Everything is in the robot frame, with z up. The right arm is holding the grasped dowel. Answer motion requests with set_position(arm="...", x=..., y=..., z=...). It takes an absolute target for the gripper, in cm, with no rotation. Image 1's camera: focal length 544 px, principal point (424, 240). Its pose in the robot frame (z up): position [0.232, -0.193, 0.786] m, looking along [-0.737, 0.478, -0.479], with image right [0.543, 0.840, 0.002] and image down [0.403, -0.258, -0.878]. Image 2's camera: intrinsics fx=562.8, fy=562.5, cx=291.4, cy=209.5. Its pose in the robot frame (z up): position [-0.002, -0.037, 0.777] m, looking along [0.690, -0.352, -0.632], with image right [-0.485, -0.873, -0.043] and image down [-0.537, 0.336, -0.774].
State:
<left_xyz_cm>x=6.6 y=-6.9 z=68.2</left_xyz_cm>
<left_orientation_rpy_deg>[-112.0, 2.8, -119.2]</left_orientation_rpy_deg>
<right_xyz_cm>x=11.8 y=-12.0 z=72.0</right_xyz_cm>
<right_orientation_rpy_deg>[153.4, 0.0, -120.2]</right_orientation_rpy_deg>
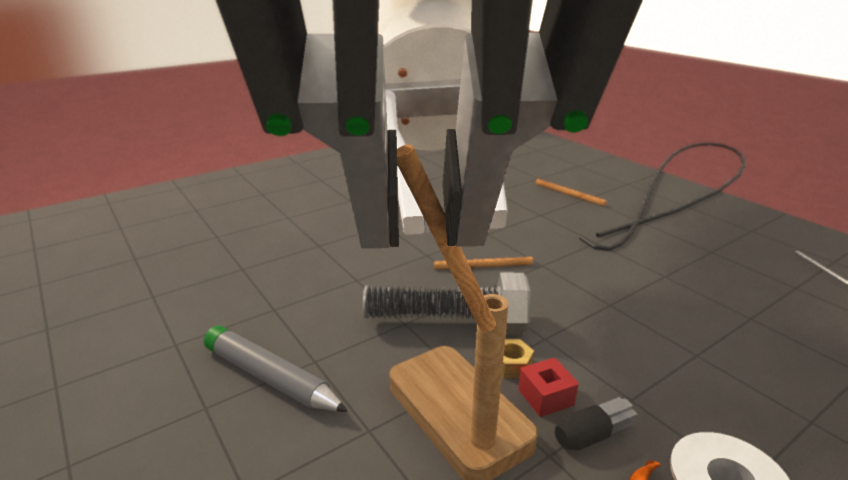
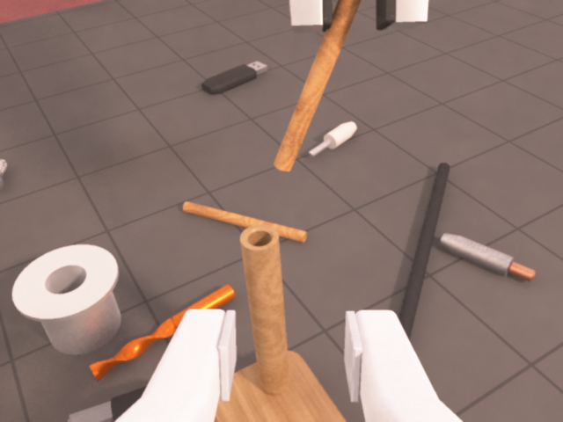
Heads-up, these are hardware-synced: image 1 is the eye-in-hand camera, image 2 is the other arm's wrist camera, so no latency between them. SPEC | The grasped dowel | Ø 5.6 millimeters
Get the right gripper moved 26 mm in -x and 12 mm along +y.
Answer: set_position(arm="right", x=9.2, y=-10.8, z=72.0)
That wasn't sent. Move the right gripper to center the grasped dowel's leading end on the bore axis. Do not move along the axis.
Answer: set_position(arm="right", x=10.1, y=-10.3, z=72.0)
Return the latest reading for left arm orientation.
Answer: [-112.0, 2.8, -119.2]
